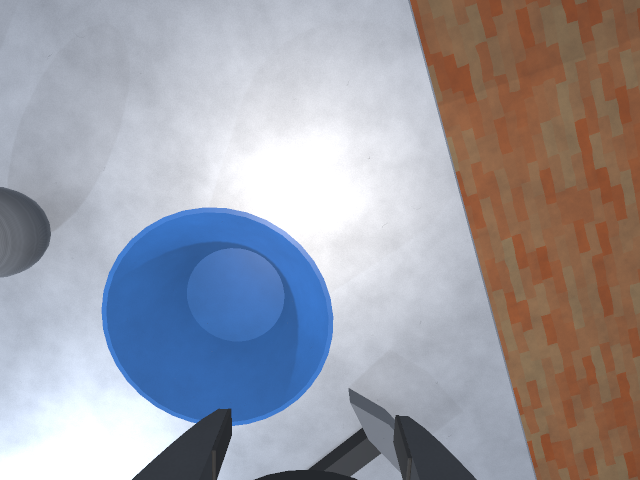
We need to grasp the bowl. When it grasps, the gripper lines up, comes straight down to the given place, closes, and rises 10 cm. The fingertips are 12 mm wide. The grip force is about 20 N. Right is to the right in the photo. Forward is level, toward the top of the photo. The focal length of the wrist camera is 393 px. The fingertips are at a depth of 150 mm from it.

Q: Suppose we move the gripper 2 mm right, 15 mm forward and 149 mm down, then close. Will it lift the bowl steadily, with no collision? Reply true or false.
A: false

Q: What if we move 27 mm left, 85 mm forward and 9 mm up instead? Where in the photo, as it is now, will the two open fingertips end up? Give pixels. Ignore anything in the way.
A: (129, 200) and (323, 207)

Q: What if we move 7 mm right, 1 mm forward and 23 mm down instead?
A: (259, 387) and (401, 393)

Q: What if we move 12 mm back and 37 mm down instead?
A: (250, 396) and (379, 401)

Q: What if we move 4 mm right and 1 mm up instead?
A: (241, 424) and (405, 430)

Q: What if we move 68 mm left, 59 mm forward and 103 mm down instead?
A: (154, 228) and (255, 232)

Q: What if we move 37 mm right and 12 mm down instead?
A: (329, 403) and (480, 409)

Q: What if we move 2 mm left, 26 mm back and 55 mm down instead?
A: (253, 400) and (370, 405)
